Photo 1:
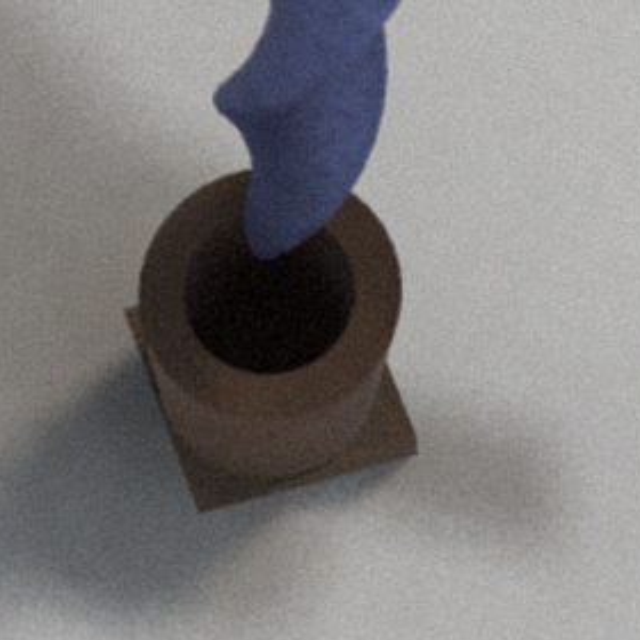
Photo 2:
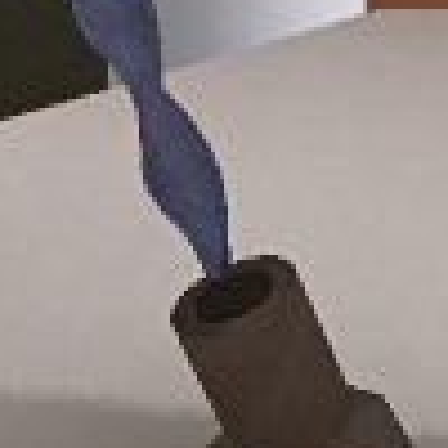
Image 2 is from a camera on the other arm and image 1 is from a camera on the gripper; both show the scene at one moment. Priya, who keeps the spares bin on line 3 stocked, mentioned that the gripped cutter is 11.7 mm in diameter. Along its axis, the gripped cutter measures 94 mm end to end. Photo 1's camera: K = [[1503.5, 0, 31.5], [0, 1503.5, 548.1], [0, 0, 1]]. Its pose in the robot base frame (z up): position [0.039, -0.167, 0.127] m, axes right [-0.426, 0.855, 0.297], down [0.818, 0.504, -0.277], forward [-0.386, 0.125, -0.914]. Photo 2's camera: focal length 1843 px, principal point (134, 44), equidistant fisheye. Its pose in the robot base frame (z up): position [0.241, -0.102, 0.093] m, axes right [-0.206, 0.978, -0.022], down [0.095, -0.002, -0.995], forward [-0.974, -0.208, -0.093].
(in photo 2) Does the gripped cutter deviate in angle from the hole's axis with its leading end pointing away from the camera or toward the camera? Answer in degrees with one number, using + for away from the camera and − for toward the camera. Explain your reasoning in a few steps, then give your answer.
Leading end at (216, 259)
30 mm back along its center line: (148, 94)
If it were straight, that would be at (140, 98)
The difference has a component of 0.3 px away from the camera
At about 2.43 px/mm, that's 0.3 / 2.43 = 0.1 mm
Its back end leans asin(0.1 / 30) = 0° that way
Answer: 0

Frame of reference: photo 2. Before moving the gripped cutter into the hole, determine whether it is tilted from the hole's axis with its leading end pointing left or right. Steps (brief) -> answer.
Leading end at (216, 259)
30 mm back along its center line: (148, 94)
If it were straight, that would be at (140, 98)
The difference has a component of 9.1 px right
At about 6.66 px/mm, that's 9.1 / 6.66 = 1.4 mm
Its back end leans asin(1.4 / 30) = 3° that way, so its leading end points left
Answer: Left

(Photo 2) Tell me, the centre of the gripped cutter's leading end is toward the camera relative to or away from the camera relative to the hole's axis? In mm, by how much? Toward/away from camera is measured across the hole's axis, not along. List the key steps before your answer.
Photo 2: leading end at (216, 259), hole at (233, 296)
Photo 1: leading end at (282, 190), hole at (268, 291)
Let g be the gap along the axis, d the offset away from photo 2's camera, and s the offset to the right in photo 2
s ≈ 0.0 mm
In photo 2 it looks 6.3 mm out along the axis: 0.88 g + 0.47 d = 6.3
In photo 1 it looks 7.9 mm out along the axis: 0.3 g + 0.95 d - 0.11 s = 7.9
Solving: g = 3.3 mm, d = 7.3 mm
Answer: Away, 7.3 mm
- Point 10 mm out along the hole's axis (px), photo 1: (269, 250)
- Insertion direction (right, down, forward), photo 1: [0.15, 0.13, 0.98]
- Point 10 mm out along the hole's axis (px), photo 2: (208, 243)
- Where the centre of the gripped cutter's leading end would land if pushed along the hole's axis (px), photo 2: (224, 276)
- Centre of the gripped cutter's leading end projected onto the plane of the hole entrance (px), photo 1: (282, 205)
